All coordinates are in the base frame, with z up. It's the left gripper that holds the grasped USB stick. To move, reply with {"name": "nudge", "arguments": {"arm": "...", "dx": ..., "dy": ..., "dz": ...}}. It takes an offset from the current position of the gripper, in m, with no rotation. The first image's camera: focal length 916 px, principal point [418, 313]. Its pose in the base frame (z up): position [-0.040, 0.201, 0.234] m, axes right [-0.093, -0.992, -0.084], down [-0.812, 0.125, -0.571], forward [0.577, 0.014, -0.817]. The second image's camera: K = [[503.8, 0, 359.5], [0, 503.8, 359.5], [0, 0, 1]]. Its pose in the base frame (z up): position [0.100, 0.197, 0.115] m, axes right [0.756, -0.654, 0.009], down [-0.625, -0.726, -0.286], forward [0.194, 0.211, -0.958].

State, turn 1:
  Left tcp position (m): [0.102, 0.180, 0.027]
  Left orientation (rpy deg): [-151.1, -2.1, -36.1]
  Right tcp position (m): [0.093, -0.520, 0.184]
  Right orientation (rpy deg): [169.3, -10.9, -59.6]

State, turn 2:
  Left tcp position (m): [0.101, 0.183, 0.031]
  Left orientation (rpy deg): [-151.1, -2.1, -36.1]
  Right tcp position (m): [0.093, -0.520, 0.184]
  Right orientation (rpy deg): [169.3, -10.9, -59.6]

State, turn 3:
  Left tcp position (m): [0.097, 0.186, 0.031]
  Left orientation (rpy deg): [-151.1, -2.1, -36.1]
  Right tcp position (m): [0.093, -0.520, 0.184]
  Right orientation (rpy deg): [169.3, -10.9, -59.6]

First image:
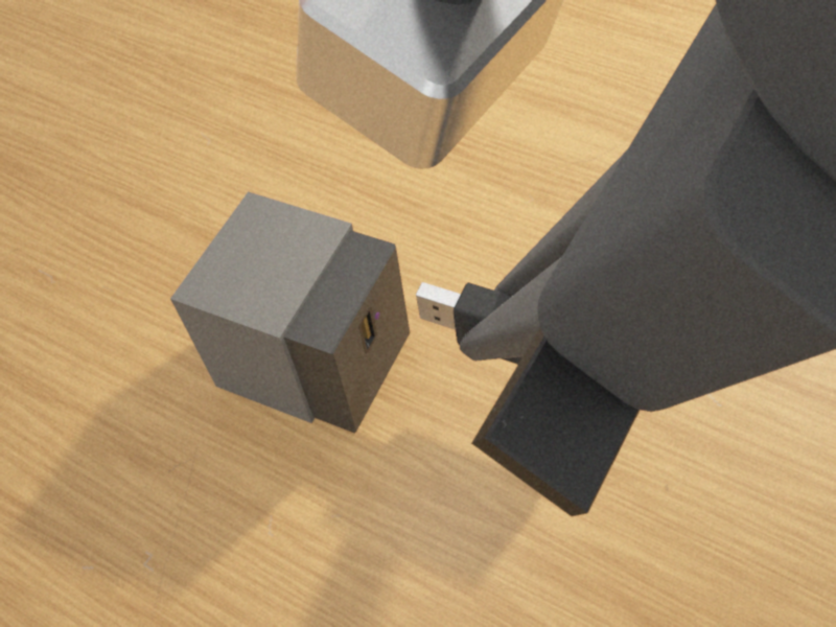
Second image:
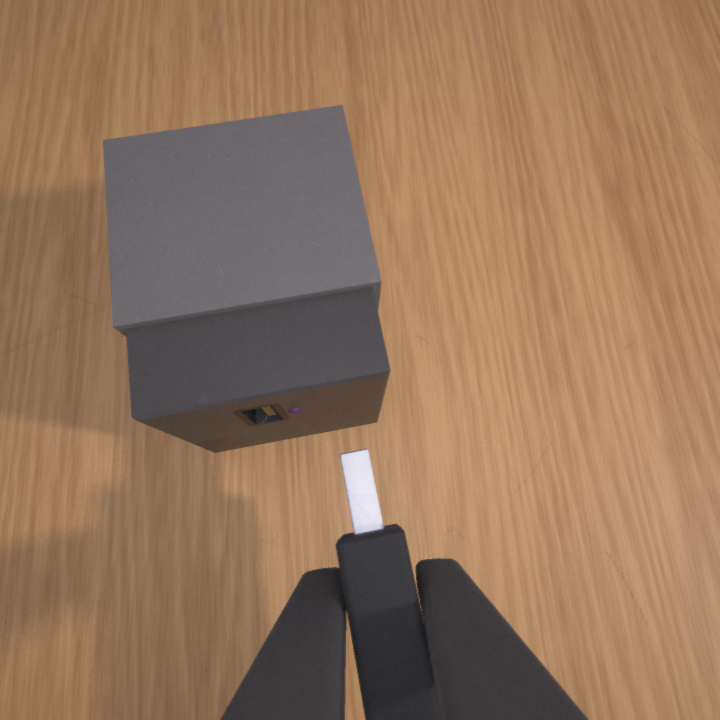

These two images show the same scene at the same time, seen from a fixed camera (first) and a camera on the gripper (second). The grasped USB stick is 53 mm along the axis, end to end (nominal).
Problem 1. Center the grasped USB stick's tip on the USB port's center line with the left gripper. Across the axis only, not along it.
{"name": "nudge", "arguments": {"arm": "left", "dx": -0.012, "dy": 0.007, "dz": -0.001}}

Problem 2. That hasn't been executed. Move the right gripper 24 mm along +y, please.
{"name": "nudge", "arguments": {"arm": "right", "dx": 0.000, "dy": 0.024, "dz": 0.000}}
